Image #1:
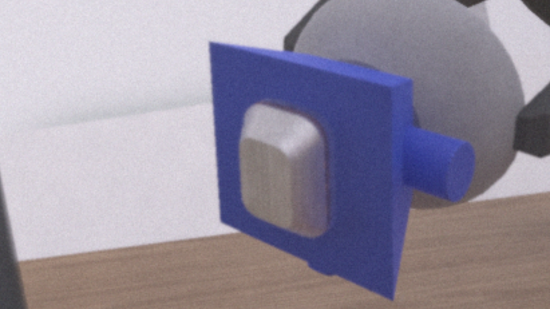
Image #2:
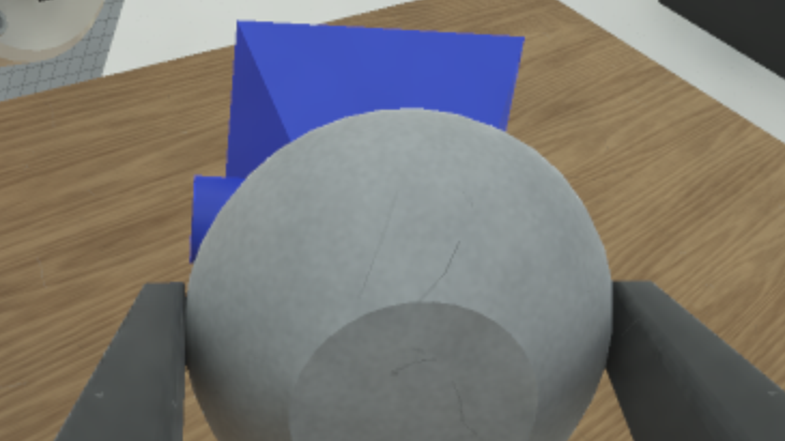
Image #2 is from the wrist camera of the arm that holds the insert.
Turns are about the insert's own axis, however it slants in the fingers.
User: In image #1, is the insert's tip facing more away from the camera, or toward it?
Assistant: Toward

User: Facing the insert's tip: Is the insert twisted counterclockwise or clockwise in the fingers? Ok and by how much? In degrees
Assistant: Counterclockwise, 4°

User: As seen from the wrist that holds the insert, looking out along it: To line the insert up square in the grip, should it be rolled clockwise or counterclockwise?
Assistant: Counterclockwise
